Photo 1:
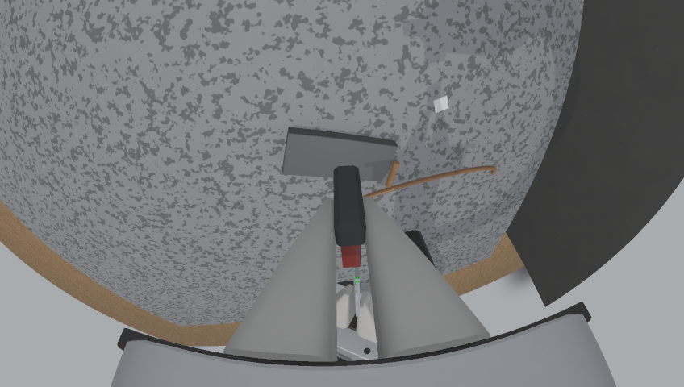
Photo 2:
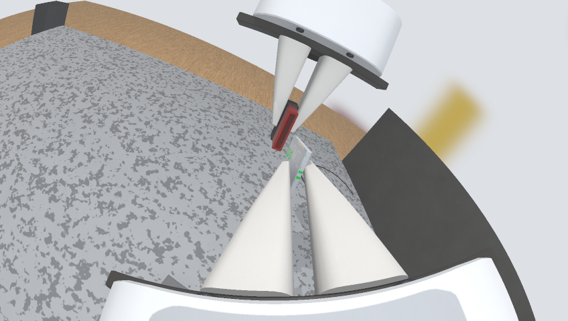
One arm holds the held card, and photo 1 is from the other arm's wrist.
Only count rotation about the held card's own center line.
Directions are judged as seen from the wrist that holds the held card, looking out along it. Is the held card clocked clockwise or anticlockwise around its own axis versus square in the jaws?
Clockwise

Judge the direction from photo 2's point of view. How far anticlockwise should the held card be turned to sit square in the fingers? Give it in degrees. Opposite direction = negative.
27

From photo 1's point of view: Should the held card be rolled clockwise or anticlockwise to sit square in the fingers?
Clockwise
